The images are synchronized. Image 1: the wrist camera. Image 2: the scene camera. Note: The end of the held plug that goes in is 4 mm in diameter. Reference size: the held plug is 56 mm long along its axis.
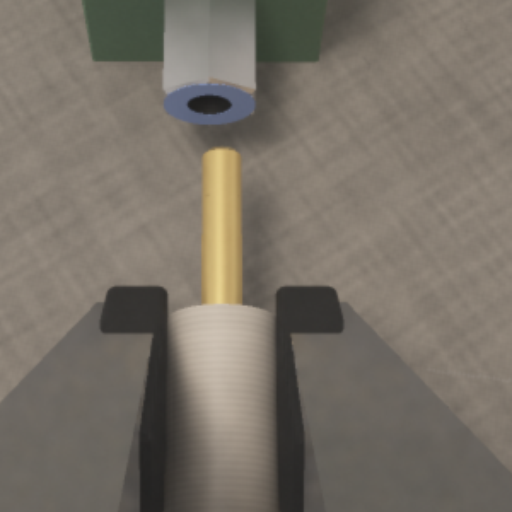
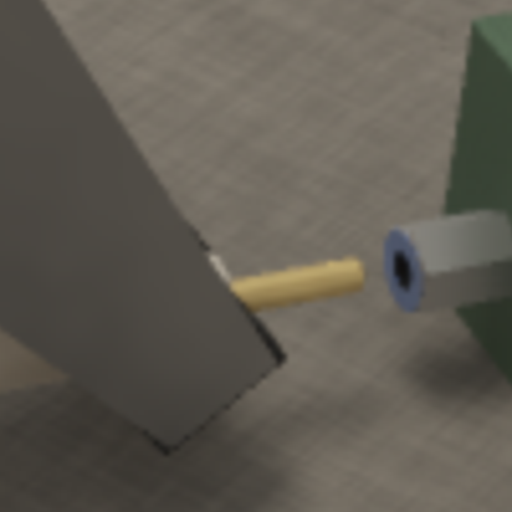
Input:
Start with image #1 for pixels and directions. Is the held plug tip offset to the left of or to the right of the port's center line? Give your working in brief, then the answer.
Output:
Tip at (221, 151), port at (209, 104)
Gap along the axis ≈ 6.2 mm
Pushed straight in, it lands at (222, 97)
Its miss has a component of 12.6 px to the right
Scale that way ≈ 9.54 px/mm
Offset = 12.6 / 9.54 = 1.3 mm
=> Right
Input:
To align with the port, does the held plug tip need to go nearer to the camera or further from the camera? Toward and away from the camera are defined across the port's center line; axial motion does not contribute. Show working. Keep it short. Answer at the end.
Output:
Image #1: tip at (221, 151), port at (209, 104)
Image #2: tip at (360, 274), port at (402, 270)
Let g be the gap along the axis, d the offset away from image #1's camera, and s the offset to the right in image #1
s ≈ 1.3 mm
In image #1 it looks 4.8 mm out along the axis: 0.9 g + 0.44 d = 4.8
In image #2 it looks -0.5 mm across the axis (down is positive): 0.77 d + 0.64 s = -0.5
Solving: g = 6.2 mm, d = -1.7 mm
=> Further
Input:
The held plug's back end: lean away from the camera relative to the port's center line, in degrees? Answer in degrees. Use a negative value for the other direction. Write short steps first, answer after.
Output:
If it were straight, the held plug would be seen about 66° from end-on
It's seen about 66° from end-on
Its back end leans 66 - 66 = 0°
=> 0
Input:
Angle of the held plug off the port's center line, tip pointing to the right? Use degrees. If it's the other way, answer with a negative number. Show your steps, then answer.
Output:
Tip at (221, 151)
30 mm back along its center line: (221, 444)
If it were straight, that would be at (220, 444)
The difference has a component of 1.0 px to the right
At about 10.69 px/mm, that's 1.0 / 10.69 = 0.1 mm
Its back end leans asin(0.1 / 30) = 0° that way
=> 0
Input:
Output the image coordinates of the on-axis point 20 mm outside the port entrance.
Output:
(208, 285)
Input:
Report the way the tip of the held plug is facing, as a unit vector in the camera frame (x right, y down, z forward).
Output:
[0.00, -0.92, 0.40]
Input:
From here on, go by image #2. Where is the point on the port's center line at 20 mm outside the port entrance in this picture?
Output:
(245, 300)
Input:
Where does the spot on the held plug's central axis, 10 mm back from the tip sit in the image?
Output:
(281, 289)
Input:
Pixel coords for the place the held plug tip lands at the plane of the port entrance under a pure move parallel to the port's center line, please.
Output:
(409, 265)
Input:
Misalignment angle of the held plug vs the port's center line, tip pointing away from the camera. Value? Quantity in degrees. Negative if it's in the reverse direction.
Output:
0
